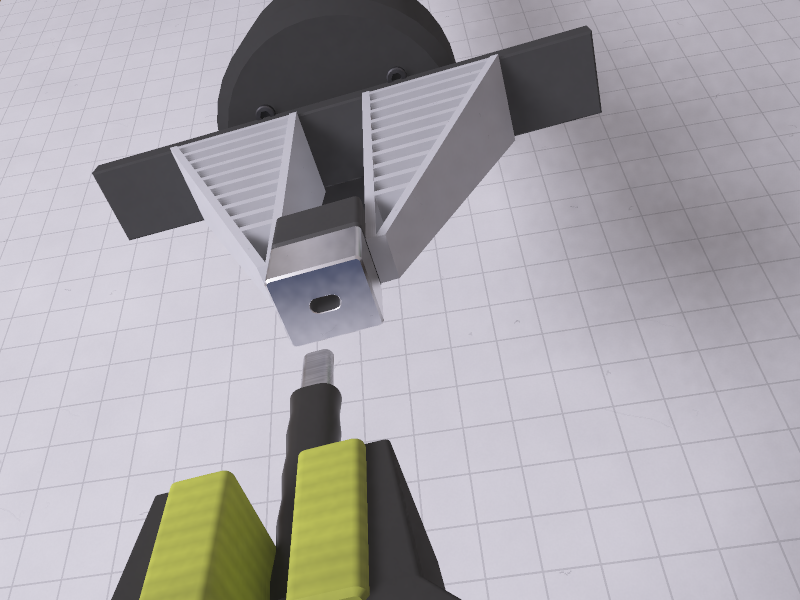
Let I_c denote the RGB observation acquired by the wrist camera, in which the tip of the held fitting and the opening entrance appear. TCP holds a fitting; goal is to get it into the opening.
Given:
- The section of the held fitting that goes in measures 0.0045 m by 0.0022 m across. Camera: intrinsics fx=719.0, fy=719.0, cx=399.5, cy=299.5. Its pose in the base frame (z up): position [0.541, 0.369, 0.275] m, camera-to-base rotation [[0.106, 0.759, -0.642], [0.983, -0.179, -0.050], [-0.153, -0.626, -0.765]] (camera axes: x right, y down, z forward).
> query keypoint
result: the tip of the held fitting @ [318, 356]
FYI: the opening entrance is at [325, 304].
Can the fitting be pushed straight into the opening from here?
No. Shift the fitting 0.5 mm right and 1.4 mm to the far side. Then slide it straight in.
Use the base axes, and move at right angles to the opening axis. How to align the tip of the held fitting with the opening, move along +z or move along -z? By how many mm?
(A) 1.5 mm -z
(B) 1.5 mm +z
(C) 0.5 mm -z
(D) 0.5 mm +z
A
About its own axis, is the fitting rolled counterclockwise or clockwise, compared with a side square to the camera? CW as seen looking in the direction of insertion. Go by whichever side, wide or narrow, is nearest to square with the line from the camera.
counterclockwise
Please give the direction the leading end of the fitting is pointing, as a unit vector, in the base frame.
[-0.96, 0.00, -0.29]
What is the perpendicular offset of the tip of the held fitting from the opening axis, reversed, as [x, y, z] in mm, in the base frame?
[0.4, 0.1, -1.5]
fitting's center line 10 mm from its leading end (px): [315, 402]
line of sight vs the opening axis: 33°
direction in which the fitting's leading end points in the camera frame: [-0.06, -0.54, 0.84]
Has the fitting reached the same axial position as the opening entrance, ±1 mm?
no
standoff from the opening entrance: 15.8 mm
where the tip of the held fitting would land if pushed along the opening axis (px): [322, 296]
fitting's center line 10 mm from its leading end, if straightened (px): [315, 402]
